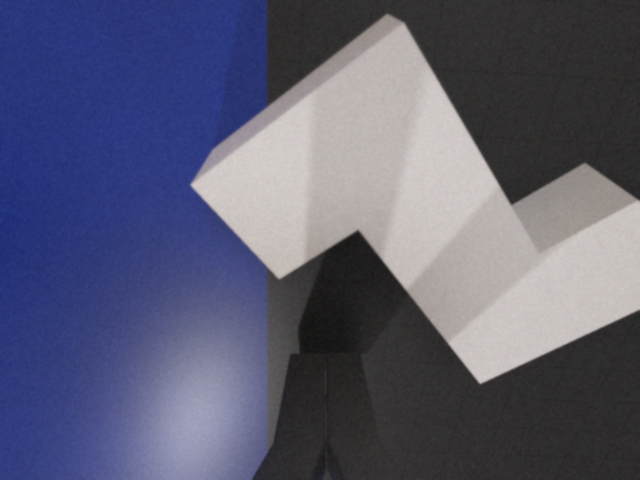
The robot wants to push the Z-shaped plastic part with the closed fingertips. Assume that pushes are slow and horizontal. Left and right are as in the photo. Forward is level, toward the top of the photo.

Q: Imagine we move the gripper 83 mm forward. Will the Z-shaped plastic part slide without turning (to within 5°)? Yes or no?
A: No

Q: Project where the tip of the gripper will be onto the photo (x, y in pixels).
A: [325, 14]

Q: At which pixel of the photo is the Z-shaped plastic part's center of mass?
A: [438, 218]
